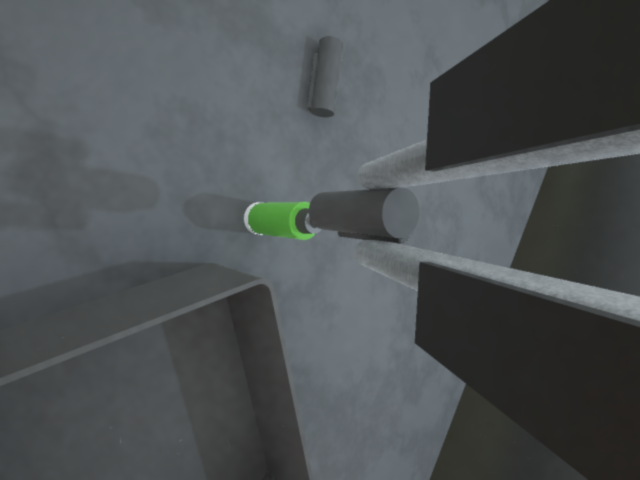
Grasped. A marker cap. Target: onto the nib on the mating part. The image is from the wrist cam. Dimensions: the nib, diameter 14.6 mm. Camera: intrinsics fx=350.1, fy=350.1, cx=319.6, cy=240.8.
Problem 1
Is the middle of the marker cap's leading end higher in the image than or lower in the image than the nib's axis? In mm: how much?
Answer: Higher, 6 mm

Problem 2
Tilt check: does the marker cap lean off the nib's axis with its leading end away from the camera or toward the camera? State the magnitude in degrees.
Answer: Away, 8 degrees

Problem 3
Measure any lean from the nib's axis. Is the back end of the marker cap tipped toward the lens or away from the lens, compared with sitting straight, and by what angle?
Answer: Toward the lens, 8°

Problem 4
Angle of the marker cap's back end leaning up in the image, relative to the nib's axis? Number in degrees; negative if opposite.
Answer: -1

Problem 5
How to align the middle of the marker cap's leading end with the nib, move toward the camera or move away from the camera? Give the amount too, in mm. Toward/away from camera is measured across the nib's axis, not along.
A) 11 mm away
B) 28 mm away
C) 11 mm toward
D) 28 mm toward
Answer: A

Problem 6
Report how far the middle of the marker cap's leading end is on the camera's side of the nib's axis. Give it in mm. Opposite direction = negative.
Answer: +11

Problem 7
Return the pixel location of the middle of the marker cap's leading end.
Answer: (324, 210)

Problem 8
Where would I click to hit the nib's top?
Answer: (321, 221)

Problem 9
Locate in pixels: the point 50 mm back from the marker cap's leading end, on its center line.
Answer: (399, 213)

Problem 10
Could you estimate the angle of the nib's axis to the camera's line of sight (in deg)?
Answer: 39 degrees

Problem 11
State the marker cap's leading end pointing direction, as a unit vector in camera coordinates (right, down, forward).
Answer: [-0.52, -0.09, 0.85]

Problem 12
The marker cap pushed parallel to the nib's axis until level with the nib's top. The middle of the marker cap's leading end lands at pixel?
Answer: (305, 210)

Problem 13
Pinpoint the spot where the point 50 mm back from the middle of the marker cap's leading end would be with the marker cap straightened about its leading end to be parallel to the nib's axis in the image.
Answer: (412, 212)
